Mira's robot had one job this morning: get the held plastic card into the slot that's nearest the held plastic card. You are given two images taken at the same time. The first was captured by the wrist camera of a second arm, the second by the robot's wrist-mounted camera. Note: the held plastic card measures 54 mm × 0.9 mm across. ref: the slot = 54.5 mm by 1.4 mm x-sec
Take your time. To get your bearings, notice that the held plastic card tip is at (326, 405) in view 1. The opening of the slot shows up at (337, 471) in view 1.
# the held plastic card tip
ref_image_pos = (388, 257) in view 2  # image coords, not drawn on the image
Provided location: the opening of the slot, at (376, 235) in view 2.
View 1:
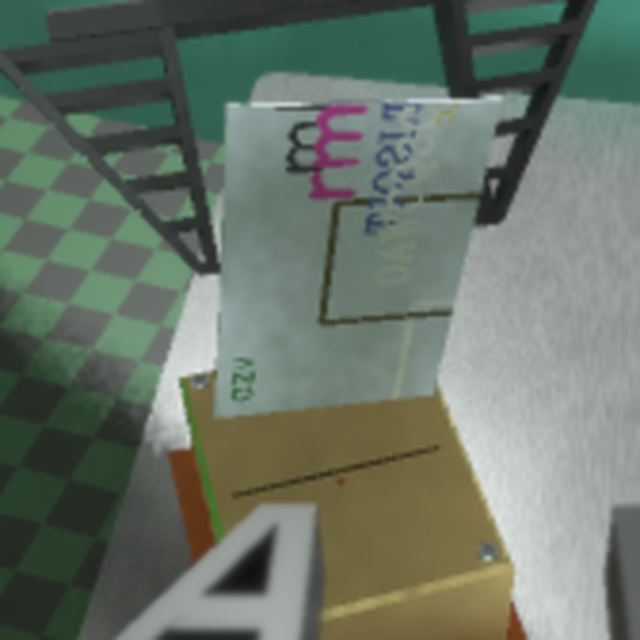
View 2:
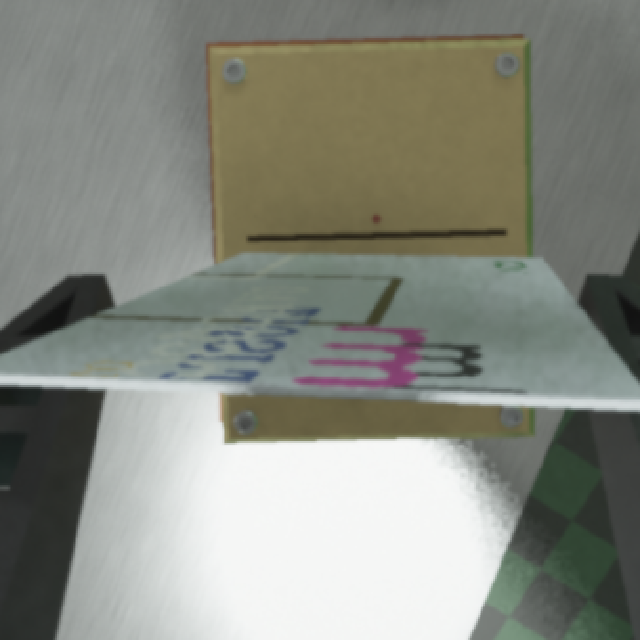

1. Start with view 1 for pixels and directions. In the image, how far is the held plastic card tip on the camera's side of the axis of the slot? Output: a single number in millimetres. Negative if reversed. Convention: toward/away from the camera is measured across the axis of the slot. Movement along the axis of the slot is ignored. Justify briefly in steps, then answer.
Tip at (326, 405), slot at (337, 471)
Gap along the axis ≈ 24.4 mm
Pushed straight in, it lands at (330, 466)
Its miss has a component of 5.6 px away from the camera
Scale that way ≈ 3.13 px/mm
Offset = 5.6 / 3.13 = 1.8 mm
Answer: -1.8
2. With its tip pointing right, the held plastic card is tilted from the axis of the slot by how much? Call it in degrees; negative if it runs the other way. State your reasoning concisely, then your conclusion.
Tip at (326, 405)
50 mm back along its center line: (349, 246)
If it were straight, that would be at (316, 253)
The difference has a component of 32.7 px right
At about 4.78 px/mm, that's 32.7 / 4.78 = 6.8 mm
Its tail end leans asin(6.8 / 50) = 8° that way, so its tip points left
Answer: -8
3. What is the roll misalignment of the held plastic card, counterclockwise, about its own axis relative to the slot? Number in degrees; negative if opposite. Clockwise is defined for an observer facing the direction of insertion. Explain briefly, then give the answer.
Across its tip, its midline runs from (220, 416) to (427, 394)
Matched to the slot, that would run from (220, 418) to (427, 392)
So it's rolled about 1° clockwise
Answer: -1
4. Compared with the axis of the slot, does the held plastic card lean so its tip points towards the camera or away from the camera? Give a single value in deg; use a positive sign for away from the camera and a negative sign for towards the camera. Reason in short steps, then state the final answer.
If it were straight, the held plastic card would be seen about 40° from end-on
It's seen about 43° from end-on
Its tail end leans 43 - 40 = 3° away from the camera, so its tip points towards the camera
Answer: -3
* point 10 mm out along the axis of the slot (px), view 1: (336, 447)
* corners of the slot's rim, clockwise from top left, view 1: (234, 493), (435, 446), (436, 450), (235, 497)
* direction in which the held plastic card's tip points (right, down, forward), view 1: [-0.18, 0.66, 0.73]
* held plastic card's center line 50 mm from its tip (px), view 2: (349, 307)
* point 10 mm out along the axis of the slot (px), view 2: (378, 239)
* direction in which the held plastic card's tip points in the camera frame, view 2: [0.14, -0.07, 0.99]
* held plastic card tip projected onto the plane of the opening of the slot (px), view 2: (382, 245)
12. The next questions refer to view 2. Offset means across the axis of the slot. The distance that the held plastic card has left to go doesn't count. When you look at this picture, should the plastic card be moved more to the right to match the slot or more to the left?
left
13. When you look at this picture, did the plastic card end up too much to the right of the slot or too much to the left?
right
